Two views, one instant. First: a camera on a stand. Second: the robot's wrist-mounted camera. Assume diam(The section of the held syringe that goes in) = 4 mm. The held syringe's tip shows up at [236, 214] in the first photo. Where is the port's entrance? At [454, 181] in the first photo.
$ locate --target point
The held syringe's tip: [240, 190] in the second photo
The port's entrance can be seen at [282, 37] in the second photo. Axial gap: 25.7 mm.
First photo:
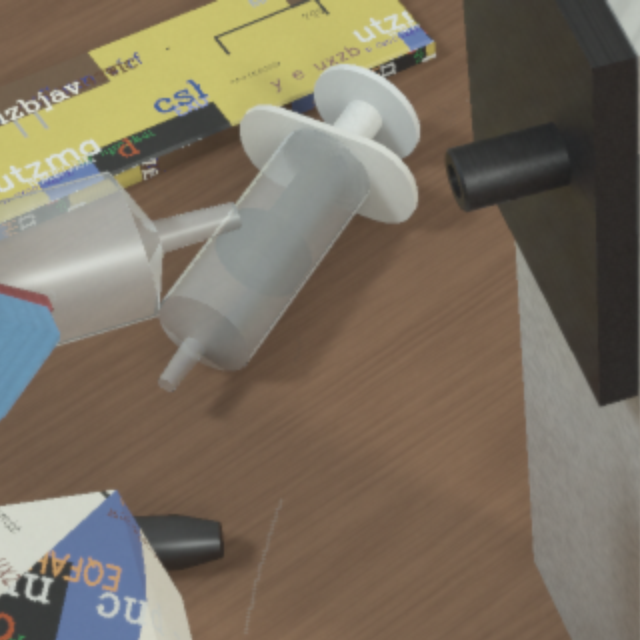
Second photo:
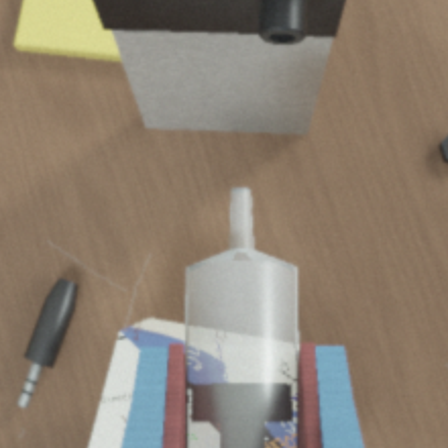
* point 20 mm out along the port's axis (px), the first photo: [295, 223]
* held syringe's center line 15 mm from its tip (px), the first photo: [115, 249]
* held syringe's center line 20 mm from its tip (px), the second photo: [241, 312]
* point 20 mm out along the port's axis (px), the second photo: [279, 154]
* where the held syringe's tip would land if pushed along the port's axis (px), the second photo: [246, 41]
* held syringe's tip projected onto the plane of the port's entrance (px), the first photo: [439, 162]
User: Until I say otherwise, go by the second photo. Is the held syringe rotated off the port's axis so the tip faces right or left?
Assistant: left
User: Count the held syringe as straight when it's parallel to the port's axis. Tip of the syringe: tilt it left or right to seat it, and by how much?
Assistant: Right by 3°
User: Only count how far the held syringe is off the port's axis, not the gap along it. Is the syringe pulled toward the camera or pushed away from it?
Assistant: pushed
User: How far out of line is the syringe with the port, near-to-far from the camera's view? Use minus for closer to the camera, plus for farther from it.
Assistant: +2.3 mm
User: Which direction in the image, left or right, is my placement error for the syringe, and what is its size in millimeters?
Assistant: Left, 6.0 mm
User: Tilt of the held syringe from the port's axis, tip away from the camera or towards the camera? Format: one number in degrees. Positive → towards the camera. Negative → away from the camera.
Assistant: -1
